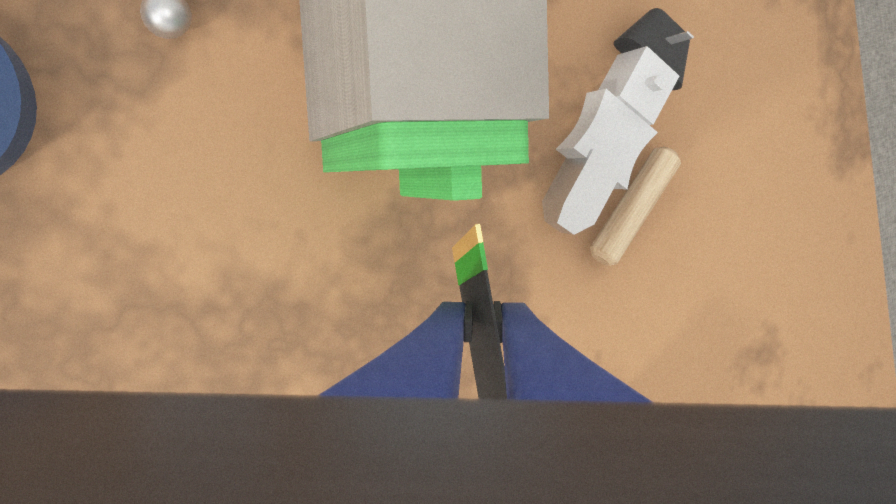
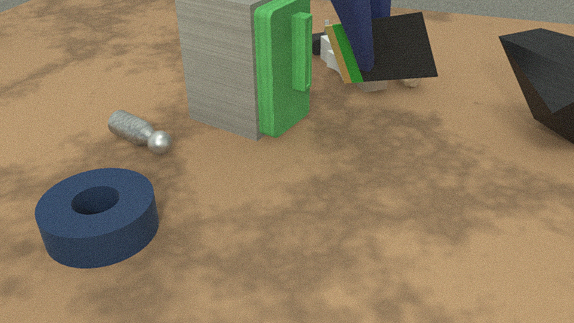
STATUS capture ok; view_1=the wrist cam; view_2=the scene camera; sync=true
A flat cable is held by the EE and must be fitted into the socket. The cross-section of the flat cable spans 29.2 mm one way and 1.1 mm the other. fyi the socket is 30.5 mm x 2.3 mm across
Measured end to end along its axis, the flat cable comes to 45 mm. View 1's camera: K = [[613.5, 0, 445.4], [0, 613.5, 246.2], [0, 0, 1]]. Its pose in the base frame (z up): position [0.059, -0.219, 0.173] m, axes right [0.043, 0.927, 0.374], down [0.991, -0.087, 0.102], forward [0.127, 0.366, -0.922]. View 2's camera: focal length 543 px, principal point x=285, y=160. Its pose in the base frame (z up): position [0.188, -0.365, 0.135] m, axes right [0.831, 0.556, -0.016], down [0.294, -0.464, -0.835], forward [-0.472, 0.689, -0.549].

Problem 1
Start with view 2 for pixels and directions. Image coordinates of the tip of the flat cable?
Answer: x=335, y=55
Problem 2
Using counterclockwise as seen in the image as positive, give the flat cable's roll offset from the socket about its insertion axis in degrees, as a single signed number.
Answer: 11
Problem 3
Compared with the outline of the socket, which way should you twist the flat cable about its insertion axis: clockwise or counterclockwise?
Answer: Twist it clockwise.
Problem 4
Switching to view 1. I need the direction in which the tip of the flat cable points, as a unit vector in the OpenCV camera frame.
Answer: [-0.16, -0.98, 0.15]
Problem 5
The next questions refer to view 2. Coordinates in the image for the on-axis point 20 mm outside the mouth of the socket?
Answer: x=347, y=63
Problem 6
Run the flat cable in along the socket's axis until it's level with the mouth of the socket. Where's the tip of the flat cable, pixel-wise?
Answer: x=316, y=50
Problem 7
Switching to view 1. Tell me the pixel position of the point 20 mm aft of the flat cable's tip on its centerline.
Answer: x=479, y=320
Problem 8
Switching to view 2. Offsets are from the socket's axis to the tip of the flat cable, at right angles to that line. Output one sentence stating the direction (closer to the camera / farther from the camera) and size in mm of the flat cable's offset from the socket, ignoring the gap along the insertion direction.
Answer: The flat cable is 7 mm farther from the camera.
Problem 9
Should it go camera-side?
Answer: Yes.
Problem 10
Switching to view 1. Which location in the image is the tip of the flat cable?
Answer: x=464, y=237
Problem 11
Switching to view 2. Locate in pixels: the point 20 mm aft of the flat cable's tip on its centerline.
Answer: x=374, y=51
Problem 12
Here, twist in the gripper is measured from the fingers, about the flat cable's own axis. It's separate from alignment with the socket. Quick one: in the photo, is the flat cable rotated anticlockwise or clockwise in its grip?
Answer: It's rotated clockwise in its grip.
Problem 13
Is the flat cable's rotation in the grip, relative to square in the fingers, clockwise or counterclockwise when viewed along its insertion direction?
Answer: Clockwise
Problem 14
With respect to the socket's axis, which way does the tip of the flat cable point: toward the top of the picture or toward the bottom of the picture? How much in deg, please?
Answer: down, 16°
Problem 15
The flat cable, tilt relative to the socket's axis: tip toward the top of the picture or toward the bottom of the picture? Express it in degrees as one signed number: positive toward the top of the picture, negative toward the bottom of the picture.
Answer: -16
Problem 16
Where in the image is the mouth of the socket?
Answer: x=308, y=54
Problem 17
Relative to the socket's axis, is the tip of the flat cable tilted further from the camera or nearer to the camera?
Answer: further
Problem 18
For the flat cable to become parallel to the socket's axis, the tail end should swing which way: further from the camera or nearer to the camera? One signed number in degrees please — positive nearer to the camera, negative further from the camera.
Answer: -7
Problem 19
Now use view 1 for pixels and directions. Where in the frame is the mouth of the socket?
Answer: x=436, y=197
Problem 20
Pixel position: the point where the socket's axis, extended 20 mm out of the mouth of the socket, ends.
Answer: x=440, y=282
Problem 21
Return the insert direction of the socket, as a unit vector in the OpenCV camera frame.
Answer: [-0.04, -0.99, -0.13]
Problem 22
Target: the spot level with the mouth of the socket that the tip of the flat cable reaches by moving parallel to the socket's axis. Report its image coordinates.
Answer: x=463, y=195
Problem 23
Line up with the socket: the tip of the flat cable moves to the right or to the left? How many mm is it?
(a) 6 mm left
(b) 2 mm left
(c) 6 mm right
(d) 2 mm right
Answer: a
